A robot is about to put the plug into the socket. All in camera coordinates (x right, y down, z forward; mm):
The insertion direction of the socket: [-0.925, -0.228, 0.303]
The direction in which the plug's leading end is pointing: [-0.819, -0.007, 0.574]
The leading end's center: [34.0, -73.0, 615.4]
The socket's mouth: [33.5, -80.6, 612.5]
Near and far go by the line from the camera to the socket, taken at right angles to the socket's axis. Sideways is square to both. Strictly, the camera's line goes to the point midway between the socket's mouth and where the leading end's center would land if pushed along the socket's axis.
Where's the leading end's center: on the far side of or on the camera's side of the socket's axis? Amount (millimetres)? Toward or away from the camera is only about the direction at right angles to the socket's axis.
2.4 mm to the far side

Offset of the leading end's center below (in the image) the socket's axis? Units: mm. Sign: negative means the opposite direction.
7.6

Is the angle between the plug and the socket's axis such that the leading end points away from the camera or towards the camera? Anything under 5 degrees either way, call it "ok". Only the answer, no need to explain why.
Away

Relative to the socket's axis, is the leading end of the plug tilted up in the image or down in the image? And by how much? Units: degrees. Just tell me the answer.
13 degrees down
